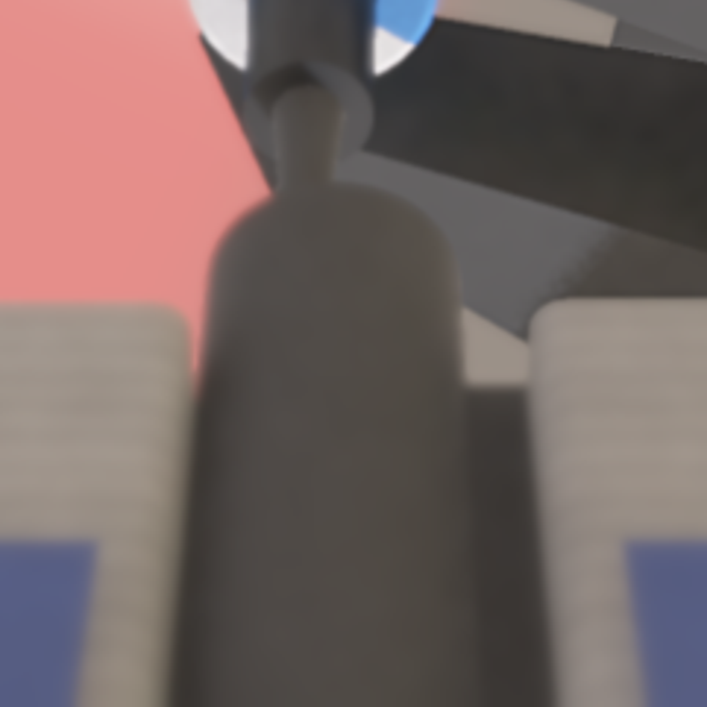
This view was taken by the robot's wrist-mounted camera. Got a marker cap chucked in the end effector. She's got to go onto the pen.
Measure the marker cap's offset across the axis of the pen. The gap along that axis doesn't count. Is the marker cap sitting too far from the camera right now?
No

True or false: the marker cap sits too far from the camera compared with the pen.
False

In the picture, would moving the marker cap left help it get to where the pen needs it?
Yes

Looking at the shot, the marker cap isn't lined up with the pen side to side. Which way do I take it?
Left

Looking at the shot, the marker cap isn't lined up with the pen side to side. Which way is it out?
Right
